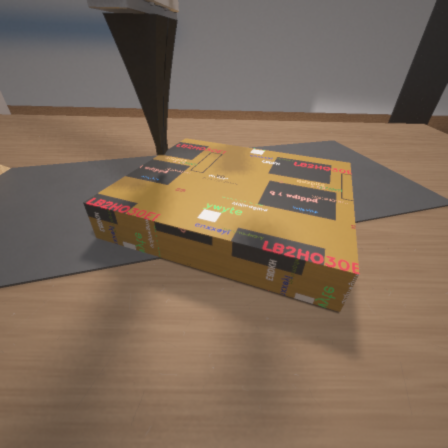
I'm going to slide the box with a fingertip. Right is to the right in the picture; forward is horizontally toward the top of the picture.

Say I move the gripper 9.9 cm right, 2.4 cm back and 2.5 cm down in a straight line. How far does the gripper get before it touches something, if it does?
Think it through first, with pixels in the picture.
Path of the gripper's tip: (162, 152) to (271, 191)
Height above the table: 5.4 cm to 2.9 cm
After 7.9 cm, a finger hits the box at (247, 182).
Answer: About 7.9 cm
